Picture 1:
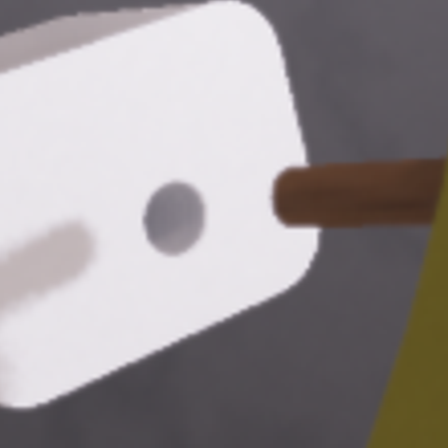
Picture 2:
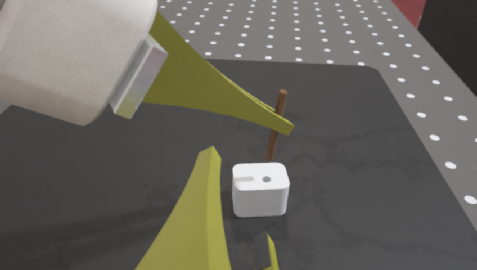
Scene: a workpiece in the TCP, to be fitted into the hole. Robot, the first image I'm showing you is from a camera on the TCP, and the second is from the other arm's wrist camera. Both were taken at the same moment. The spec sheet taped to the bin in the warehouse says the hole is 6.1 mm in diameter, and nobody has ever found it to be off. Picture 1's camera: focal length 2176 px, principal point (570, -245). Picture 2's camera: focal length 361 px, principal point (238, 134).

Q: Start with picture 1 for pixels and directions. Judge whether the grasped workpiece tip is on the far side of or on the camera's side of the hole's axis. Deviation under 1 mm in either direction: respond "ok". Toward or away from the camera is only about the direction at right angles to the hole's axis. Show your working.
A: Picture 1: tip at (288, 197), hole at (175, 218)
Picture 2: tip at (268, 159), hole at (266, 179)
Let g be the gap along the axis, d the offset away from picture 1's camera, and s the offset downward in picture 1
s ≈ -1.9 mm
In picture 1 it looks 8.6 mm out along the axis: 0.57 g + 0.82 d + 0.01 s = 8.6
In picture 2 it looks 12.3 mm out along the axis: 0.75 g - 0.09 d - 0.66 s = 12.3
Solving: g = 14.8 mm, d = 0.3 mm
=> ok
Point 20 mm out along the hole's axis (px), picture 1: (325, 222)
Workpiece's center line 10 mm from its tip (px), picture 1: (377, 193)
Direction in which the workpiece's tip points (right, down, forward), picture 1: [-0.76, 0.16, 0.63]
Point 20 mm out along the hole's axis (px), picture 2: (268, 154)
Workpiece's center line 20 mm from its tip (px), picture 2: (274, 133)
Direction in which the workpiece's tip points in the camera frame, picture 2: [-0.12, 0.82, 0.56]
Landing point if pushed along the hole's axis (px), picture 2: (267, 177)
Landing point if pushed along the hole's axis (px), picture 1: (179, 196)
